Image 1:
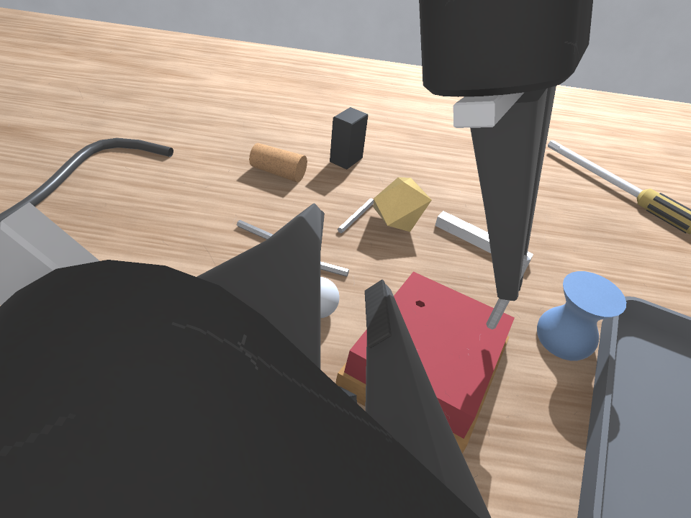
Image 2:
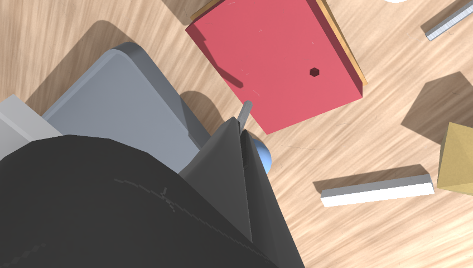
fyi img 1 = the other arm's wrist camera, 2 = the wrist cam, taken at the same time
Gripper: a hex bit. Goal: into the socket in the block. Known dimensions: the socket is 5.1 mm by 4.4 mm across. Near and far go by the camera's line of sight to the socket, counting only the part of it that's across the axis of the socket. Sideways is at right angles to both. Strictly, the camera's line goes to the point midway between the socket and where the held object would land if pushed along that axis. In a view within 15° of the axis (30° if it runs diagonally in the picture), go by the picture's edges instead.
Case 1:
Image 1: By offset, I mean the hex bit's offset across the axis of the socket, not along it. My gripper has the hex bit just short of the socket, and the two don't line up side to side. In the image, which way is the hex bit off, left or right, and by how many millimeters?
Right, 33 mm

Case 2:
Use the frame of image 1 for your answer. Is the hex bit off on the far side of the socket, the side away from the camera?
No

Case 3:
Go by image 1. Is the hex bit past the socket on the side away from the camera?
No
